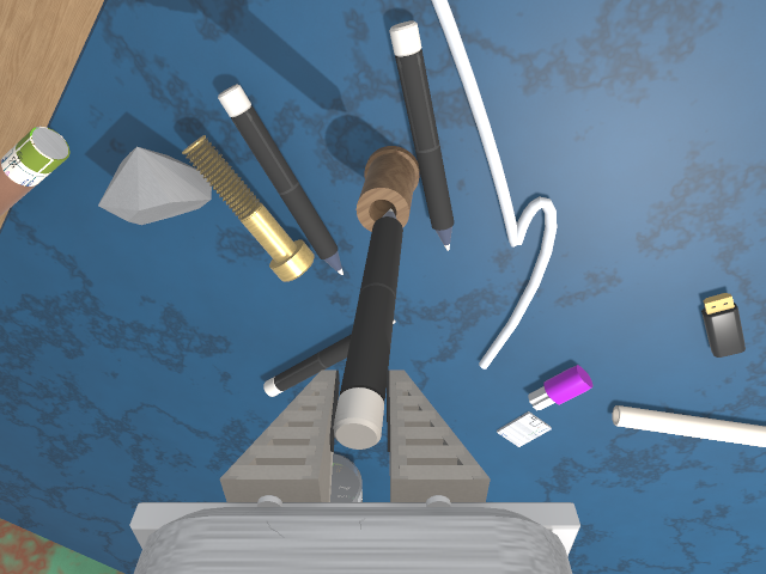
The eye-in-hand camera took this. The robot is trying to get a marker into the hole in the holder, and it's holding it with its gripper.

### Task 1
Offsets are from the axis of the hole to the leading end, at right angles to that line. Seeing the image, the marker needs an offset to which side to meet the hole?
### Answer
The left
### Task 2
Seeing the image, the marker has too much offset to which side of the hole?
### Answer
The right
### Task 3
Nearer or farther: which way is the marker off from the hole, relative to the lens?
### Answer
Nearer
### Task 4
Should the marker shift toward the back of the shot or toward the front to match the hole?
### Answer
Toward the back
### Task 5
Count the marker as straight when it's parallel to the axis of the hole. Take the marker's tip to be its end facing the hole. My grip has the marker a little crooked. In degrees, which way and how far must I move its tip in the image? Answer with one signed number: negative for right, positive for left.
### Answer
-2°
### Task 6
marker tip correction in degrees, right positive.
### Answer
2
